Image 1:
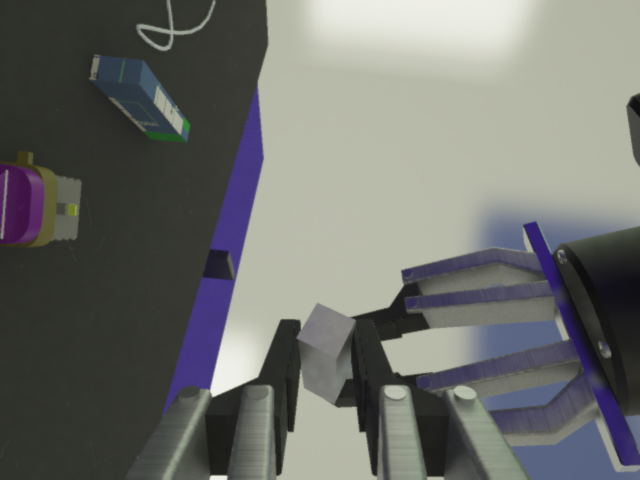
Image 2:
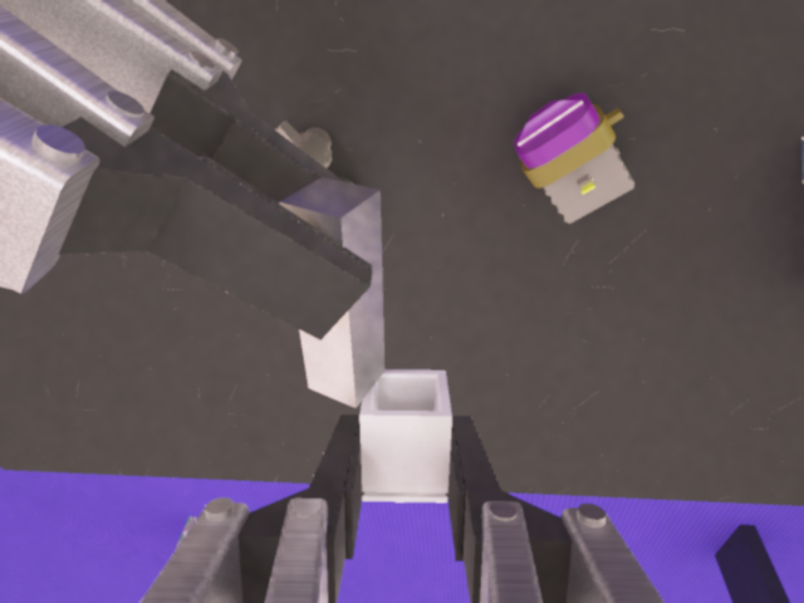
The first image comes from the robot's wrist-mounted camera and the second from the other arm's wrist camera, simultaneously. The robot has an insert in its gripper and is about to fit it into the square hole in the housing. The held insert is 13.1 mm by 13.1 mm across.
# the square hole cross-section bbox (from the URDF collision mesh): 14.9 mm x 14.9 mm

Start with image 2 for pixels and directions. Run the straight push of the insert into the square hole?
Not yet. Tilt the insert's back end 15° away from the camera, pivoting on its leading end. Roll it 27° counterclockwise, as seen from its back end. Shift the insert 14.0 mm right and 1.1 mm toward the camera. Then slide it straight in.
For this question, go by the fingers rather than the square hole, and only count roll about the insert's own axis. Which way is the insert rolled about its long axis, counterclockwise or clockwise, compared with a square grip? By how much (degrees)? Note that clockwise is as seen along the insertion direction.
27° clockwise
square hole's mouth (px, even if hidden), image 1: [328, 348]
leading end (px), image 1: [326, 380]
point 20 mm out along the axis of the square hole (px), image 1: [315, 329]
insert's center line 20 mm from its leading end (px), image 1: [326, 362]
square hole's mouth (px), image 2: [406, 391]
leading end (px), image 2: [347, 379]
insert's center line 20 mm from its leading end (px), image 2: [341, 313]
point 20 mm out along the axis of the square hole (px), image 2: [406, 314]
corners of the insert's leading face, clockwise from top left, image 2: [340, 354], [384, 371], [356, 408], [308, 387]
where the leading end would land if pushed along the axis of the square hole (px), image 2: [347, 390]
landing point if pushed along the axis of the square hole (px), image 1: [328, 383]
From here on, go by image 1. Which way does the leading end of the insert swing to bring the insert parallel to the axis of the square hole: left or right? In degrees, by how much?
15° right
